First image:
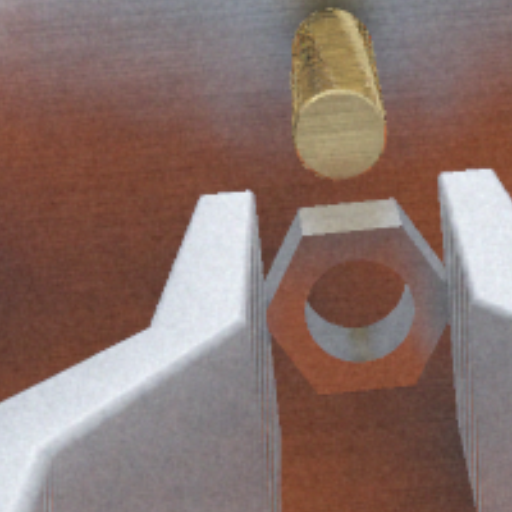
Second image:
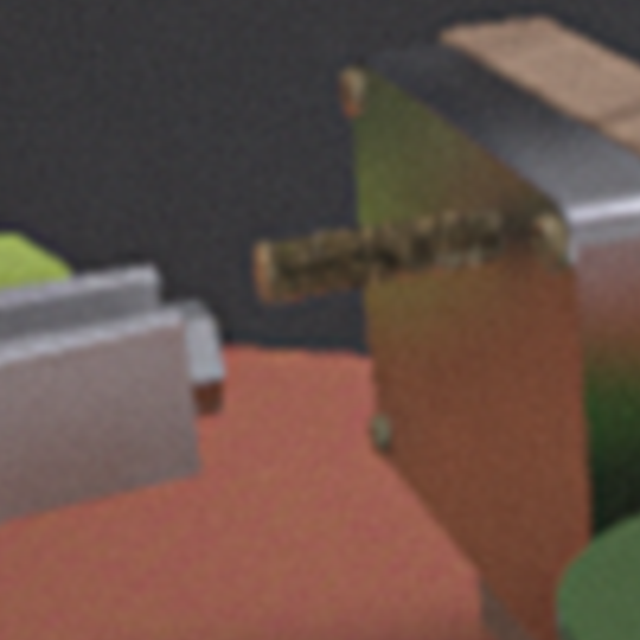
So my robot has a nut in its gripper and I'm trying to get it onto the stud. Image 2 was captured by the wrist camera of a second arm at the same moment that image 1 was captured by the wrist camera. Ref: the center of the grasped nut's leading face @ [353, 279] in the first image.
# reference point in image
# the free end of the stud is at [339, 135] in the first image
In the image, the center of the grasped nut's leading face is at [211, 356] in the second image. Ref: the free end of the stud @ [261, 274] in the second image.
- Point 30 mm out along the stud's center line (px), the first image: [351, 263]
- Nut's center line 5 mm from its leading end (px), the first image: [358, 302]
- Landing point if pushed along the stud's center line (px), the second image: [268, 345]
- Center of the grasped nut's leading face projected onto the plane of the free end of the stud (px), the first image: [350, 246]

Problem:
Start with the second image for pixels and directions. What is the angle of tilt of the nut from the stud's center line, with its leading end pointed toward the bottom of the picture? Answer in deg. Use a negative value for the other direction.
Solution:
-1

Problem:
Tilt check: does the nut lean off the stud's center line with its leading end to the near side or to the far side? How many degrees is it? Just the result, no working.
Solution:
Far side, 2°

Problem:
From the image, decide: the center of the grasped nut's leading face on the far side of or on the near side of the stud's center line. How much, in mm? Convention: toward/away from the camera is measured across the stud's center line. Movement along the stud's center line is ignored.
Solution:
Far side, 3.3 mm

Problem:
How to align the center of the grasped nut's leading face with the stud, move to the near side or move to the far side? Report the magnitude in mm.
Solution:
Near side, 3.3 mm
